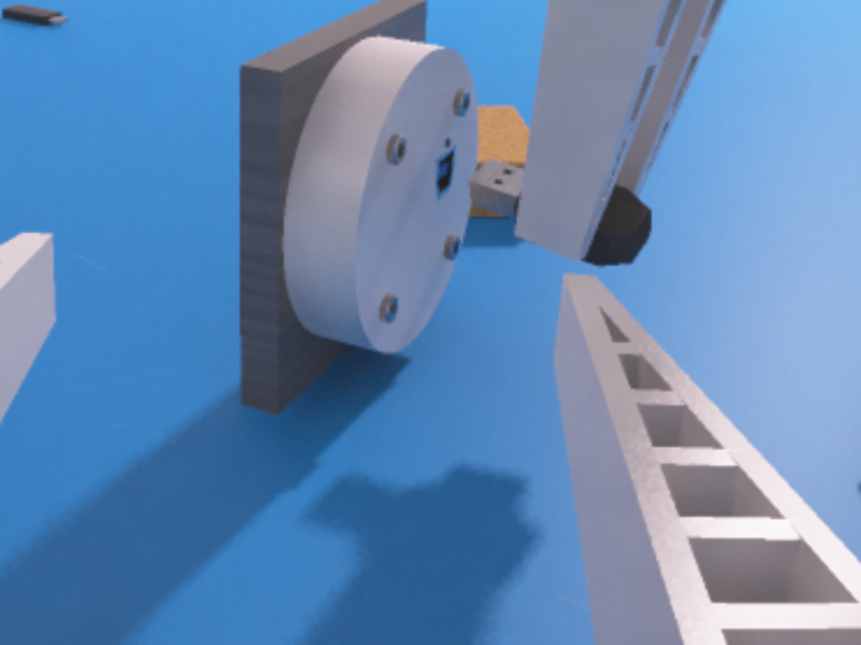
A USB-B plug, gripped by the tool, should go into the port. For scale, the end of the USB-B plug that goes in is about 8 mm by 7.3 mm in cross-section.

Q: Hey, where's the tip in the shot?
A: (479, 182)
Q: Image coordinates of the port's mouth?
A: (445, 173)
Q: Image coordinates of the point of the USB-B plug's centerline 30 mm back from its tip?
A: (612, 227)
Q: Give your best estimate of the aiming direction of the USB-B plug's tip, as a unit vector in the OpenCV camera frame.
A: [-0.85, -0.28, 0.45]
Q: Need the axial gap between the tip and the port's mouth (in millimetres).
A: 8 mm
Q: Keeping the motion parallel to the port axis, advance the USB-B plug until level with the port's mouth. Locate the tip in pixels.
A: (442, 175)
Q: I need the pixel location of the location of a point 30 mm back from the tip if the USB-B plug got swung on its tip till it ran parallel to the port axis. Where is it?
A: (621, 211)
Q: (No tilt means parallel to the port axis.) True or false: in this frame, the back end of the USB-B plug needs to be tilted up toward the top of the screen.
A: True
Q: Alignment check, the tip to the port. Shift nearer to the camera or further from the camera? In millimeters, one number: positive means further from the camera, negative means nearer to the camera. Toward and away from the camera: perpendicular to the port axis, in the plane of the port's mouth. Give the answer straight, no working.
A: 1
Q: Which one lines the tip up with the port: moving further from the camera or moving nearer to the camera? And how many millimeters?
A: Further, 1 mm
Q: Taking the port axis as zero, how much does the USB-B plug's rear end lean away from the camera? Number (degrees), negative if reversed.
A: -7
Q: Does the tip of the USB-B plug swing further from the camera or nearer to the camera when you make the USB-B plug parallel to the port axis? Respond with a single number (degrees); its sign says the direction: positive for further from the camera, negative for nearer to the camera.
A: -7
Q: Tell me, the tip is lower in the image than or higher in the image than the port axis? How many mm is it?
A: Lower, 1 mm
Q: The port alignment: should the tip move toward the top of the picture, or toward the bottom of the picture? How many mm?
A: Up, 1 mm
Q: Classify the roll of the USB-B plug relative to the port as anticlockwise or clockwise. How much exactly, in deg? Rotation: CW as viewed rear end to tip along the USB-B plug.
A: Hard to tell from this view: probably between 1° anticlockwise and 29° anticlockwise. A closer look or another angle would help.
